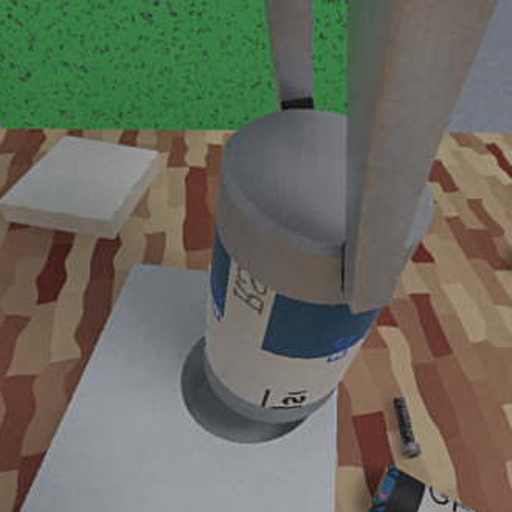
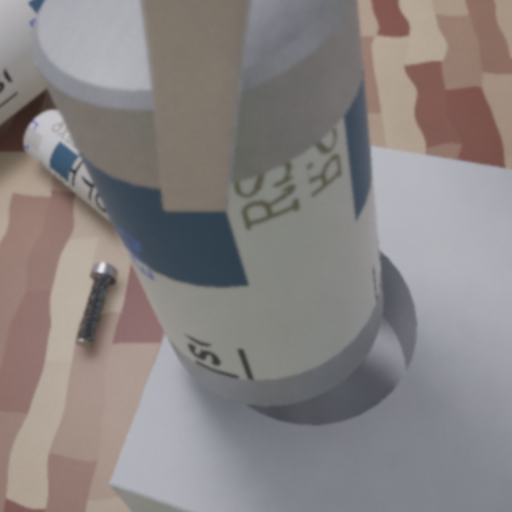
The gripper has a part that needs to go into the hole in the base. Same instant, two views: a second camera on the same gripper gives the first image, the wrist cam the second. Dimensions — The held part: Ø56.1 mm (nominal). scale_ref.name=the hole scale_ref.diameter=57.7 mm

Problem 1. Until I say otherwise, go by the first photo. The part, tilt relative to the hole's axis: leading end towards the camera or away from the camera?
Away

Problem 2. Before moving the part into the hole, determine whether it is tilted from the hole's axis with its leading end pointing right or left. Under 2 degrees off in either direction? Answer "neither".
Left

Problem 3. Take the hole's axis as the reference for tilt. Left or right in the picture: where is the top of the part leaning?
Right

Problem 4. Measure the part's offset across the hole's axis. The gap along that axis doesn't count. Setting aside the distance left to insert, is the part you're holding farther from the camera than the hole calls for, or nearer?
Farther

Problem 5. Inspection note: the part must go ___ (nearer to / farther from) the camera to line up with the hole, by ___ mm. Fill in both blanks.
Nearer to, 3 mm

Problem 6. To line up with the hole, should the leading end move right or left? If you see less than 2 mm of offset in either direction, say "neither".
Left

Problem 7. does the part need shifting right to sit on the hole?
no
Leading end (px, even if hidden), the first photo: [273, 356]
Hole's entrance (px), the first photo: [253, 374]
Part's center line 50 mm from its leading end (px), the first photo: [297, 283]
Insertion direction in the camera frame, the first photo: [-0.13, 0.71, 0.69]
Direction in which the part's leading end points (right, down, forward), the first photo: [-0.23, 0.65, 0.73]
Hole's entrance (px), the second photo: [305, 314]
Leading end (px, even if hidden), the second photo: [272, 303]
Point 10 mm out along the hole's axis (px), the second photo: [304, 296]
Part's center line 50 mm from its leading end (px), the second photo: [237, 176]
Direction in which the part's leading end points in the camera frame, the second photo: [0.22, 0.72, 0.66]
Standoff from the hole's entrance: 9 mm
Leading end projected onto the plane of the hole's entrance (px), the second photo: [274, 319]
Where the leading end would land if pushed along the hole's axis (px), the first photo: [272, 368]

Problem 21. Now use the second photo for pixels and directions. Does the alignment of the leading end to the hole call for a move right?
Yes

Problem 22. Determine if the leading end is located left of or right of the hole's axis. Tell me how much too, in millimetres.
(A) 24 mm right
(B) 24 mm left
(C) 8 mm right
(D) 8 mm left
D

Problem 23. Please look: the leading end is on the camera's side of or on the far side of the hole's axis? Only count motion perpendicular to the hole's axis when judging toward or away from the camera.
Camera's side

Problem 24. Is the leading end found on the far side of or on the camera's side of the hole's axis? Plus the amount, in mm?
Camera's side, 1 mm
